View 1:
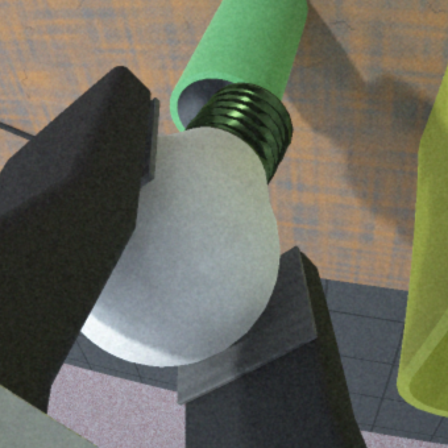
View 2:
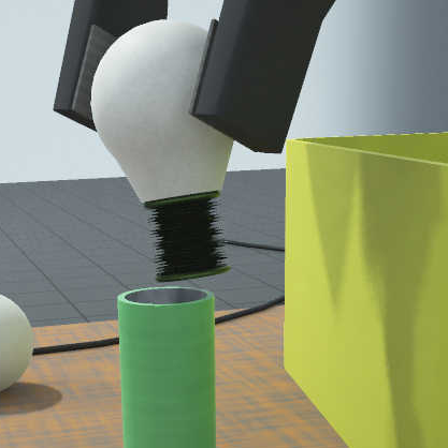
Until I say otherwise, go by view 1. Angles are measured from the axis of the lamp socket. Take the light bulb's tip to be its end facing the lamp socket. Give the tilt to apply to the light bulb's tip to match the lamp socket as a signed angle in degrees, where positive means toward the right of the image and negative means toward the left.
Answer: -7.7°
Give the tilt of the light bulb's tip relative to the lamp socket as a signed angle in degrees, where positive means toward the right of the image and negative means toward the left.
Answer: +7.7°
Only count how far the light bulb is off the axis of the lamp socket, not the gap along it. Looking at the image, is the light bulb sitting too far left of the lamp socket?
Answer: No
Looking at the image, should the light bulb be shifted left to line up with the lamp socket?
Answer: Yes
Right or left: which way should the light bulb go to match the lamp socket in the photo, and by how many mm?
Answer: Left, 5.5 mm
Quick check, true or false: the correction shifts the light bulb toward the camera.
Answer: False
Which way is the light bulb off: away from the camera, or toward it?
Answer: toward
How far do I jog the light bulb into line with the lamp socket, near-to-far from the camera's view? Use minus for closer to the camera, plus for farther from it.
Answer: +4.3 mm
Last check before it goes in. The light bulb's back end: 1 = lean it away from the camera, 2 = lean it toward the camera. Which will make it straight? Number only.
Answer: 1
